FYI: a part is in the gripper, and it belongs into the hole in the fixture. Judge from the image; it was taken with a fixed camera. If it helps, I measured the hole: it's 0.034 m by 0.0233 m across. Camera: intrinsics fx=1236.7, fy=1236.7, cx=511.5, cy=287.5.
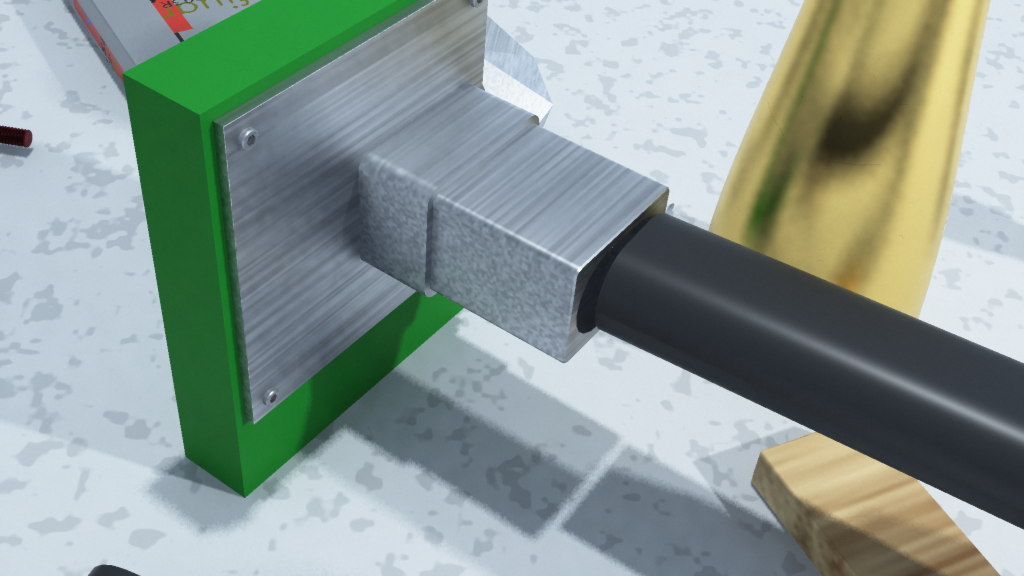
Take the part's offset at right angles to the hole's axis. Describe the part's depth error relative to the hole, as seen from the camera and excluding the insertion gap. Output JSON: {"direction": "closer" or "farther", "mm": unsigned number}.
{"direction": "farther", "mm": 1}
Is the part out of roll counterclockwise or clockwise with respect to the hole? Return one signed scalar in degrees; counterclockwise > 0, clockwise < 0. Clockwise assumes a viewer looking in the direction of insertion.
0.0
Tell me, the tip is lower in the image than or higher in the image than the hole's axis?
higher
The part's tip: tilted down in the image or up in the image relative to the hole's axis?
down
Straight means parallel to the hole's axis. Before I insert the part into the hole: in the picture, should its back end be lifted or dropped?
Dropped
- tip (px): (633, 271)
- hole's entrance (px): (617, 275)
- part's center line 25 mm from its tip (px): (731, 315)
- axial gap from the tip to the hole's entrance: 2 mm
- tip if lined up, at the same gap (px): (626, 279)
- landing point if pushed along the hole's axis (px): (624, 266)
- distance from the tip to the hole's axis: 3 mm
